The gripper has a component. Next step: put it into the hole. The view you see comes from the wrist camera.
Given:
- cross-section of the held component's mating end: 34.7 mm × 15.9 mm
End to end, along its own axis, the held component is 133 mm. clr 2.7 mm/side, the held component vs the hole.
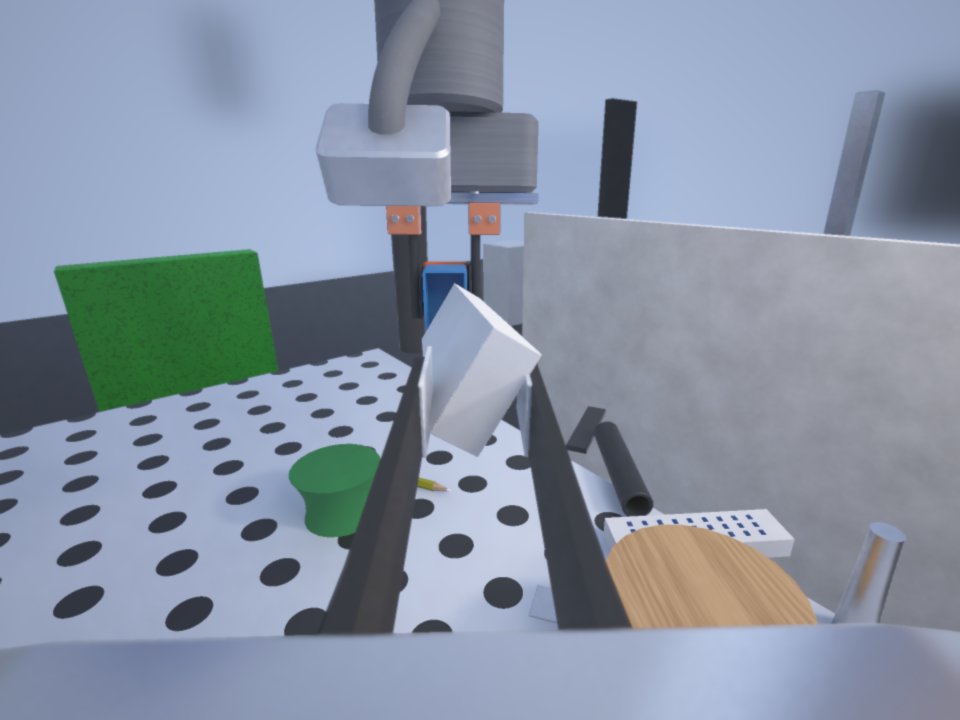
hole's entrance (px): (445, 308)
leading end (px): (450, 318)
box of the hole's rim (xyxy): [425, 272, 465, 343]
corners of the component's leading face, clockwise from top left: (454, 283), (479, 298), (447, 353), (421, 339)
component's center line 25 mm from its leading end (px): (454, 326)
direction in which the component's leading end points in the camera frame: [-0.15, -0.24, 0.96]
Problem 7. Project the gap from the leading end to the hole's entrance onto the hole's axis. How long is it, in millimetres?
Unclear from nearly end-on: roughly 0 to 22 mm. A look from the side would settle it.
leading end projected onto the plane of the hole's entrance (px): (450, 313)
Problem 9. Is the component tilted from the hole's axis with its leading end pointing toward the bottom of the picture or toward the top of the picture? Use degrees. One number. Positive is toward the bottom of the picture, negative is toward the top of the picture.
5
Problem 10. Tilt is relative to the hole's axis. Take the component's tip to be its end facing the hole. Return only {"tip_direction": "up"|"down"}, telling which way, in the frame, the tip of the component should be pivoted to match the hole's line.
{"tip_direction": "up"}
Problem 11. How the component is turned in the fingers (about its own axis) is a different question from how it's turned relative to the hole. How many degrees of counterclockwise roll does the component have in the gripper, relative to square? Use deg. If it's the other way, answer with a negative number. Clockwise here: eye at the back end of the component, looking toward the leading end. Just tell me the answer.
-31
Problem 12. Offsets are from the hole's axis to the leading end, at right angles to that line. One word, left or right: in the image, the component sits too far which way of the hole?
right
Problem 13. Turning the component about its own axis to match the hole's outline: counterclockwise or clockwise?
counterclockwise
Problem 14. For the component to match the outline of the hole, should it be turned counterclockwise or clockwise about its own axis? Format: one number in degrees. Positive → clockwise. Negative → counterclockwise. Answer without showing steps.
-32
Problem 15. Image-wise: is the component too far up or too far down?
Too far down
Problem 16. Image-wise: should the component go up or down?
Up
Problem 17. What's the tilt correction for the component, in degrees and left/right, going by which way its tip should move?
4° right
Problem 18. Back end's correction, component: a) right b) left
b
